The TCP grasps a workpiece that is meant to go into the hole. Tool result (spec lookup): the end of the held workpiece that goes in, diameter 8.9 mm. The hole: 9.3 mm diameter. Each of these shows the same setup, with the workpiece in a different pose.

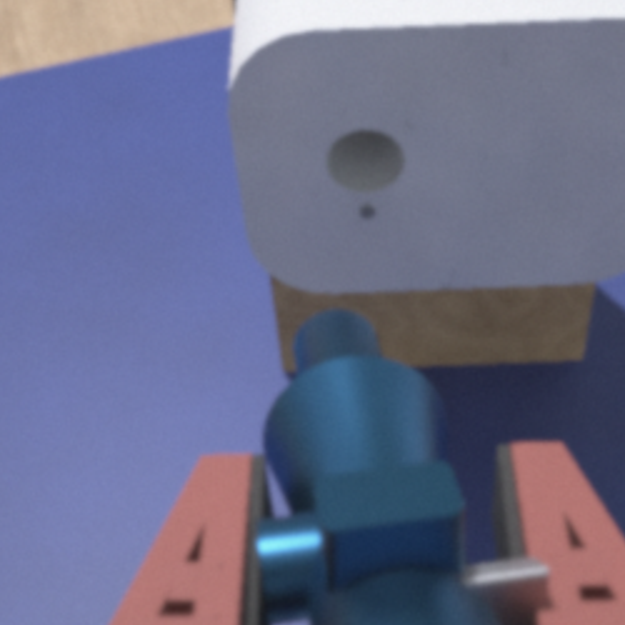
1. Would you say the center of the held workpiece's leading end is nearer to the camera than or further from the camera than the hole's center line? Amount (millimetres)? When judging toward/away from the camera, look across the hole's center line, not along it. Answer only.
2.0 mm further
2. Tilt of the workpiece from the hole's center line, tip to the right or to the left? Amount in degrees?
7 degrees left
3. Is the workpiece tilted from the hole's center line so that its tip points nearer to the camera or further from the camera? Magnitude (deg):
17 degrees further
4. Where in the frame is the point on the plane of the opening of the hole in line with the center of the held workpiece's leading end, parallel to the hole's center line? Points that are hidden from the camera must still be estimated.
(333, 175)
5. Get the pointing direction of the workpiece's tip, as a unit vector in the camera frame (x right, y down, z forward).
[-0.14, -0.55, 0.82]

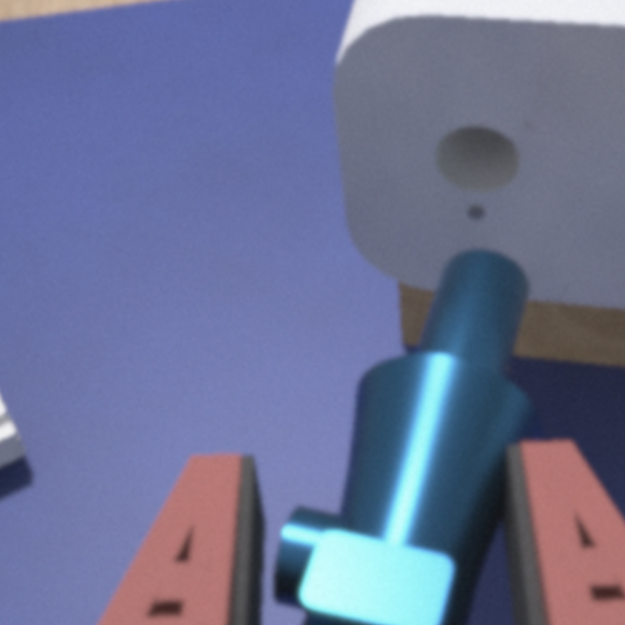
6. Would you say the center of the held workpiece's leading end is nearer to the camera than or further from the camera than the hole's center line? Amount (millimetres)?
0.5 mm nearer
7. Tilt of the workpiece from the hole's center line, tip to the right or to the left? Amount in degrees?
5 degrees right
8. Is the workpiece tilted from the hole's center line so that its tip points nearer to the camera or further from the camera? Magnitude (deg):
1 degree nearer
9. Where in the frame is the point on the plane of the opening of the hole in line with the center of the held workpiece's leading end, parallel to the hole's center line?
(505, 161)
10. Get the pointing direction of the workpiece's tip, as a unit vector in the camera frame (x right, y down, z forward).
[0.26, -0.79, 0.55]

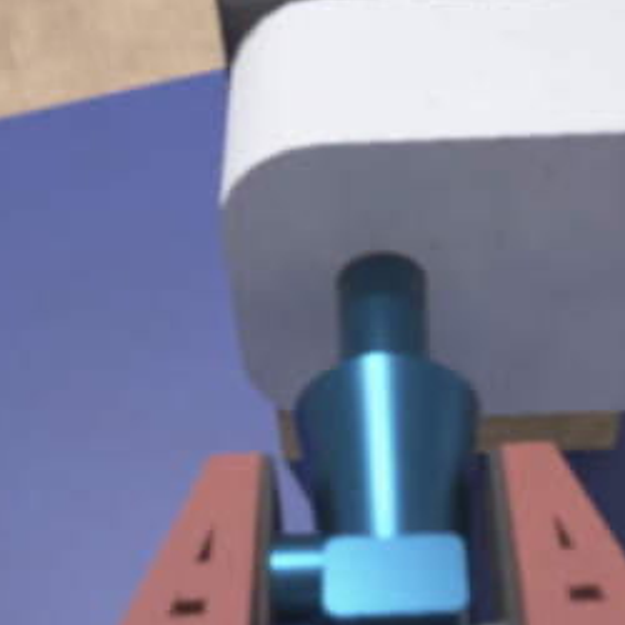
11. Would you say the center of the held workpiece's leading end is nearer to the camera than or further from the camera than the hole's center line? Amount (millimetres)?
0.0 mm
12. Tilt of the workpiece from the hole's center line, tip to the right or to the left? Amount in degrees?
0 degrees
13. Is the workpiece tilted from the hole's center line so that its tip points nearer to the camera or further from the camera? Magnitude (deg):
0 degrees
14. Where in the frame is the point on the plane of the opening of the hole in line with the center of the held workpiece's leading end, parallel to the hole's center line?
(381, 285)
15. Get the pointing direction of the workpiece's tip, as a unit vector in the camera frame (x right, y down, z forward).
[-0.02, -0.78, 0.63]

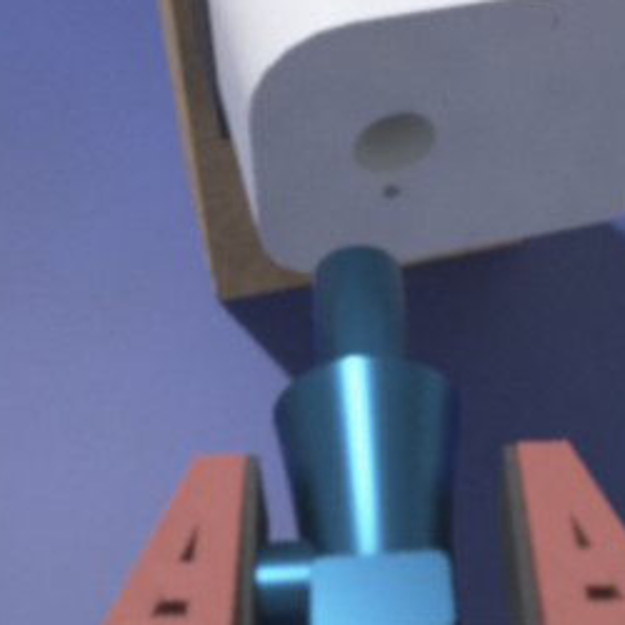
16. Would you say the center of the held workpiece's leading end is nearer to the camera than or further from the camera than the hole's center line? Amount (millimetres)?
1.8 mm nearer
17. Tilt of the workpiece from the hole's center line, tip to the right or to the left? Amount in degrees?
9 degrees right
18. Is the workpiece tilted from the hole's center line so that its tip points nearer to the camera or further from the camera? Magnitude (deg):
9 degrees further
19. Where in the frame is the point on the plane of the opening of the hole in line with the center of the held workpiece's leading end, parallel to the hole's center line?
(322, 157)
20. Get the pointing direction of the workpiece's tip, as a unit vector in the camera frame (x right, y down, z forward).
[-0.06, -0.83, 0.56]

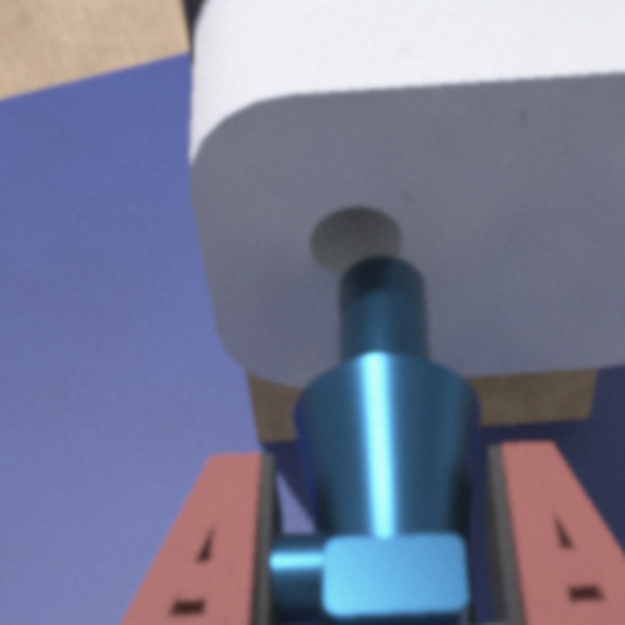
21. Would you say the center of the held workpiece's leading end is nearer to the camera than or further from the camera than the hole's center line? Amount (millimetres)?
4.2 mm further
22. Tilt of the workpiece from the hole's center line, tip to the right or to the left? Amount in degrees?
3 degrees right
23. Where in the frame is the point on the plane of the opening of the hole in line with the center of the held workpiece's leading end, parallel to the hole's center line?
(380, 271)
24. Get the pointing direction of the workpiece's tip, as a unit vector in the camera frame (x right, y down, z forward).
[-0.02, -0.78, 0.63]

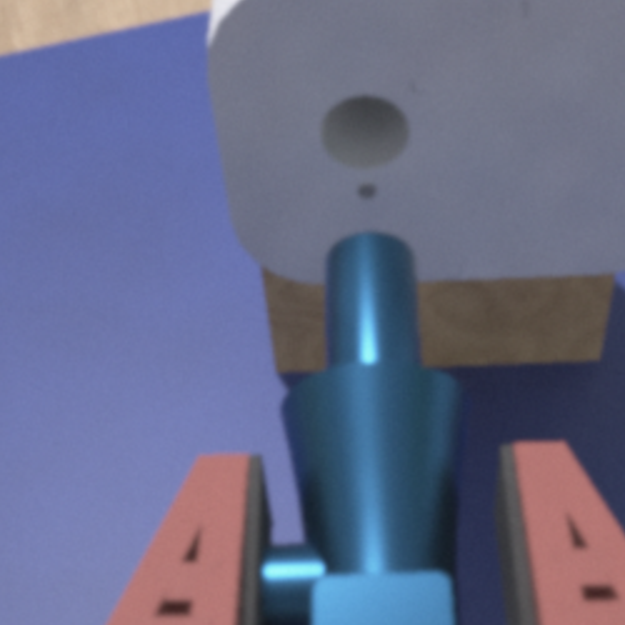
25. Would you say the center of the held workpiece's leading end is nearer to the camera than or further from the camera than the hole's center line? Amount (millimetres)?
3.2 mm further
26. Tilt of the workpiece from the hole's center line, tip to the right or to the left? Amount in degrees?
0 degrees
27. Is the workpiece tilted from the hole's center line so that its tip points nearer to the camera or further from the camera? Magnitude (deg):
10 degrees nearer
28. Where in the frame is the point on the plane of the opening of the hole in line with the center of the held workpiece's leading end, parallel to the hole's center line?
(366, 158)
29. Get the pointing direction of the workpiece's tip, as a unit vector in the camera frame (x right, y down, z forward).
[-0.03, -0.88, 0.48]

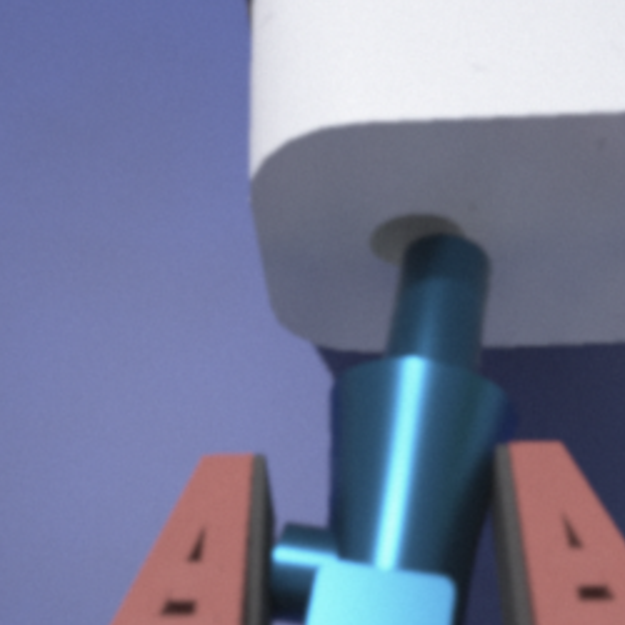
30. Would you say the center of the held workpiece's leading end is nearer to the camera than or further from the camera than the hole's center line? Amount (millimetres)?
1.9 mm further
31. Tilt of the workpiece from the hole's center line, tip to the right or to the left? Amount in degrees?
11 degrees right
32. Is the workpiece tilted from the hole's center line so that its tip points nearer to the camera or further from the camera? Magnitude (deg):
5 degrees further
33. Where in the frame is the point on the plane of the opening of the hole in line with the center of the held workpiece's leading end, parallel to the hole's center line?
(446, 250)
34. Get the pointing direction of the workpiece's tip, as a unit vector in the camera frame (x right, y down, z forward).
[0.16, -0.86, 0.48]

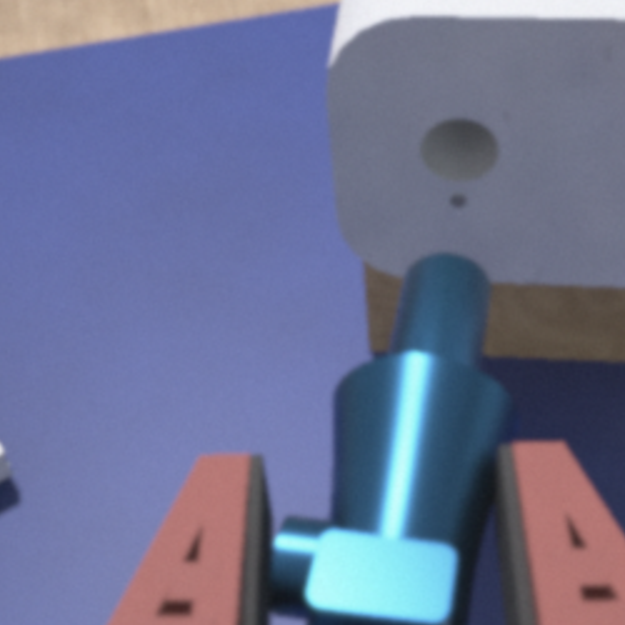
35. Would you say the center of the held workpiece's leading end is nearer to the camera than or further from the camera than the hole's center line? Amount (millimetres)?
5.1 mm nearer
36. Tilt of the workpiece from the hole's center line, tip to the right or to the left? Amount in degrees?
4 degrees right
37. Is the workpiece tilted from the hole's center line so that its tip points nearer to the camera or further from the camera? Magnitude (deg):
0 degrees
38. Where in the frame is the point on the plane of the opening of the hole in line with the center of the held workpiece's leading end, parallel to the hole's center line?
(460, 115)
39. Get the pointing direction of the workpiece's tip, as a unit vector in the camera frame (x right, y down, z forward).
[0.16, -0.78, 0.60]
